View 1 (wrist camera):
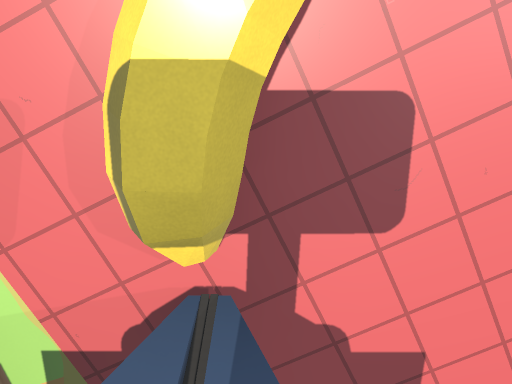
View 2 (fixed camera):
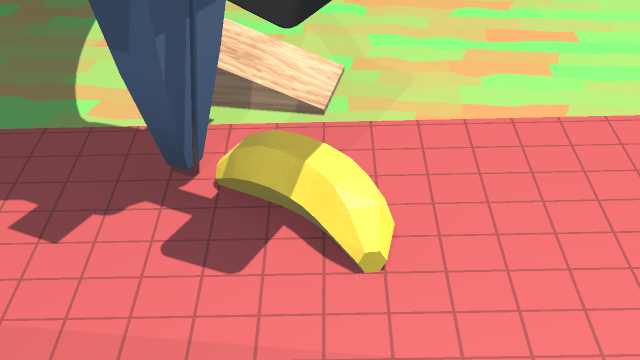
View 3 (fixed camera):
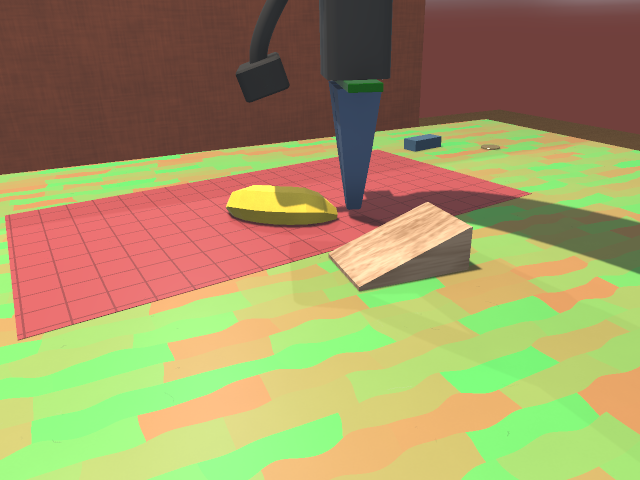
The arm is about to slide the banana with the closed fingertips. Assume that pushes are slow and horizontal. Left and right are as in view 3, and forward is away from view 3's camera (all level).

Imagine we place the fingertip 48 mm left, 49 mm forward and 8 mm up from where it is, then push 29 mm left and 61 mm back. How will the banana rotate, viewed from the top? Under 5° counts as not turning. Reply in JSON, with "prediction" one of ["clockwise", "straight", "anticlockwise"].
{"prediction": "anticlockwise"}
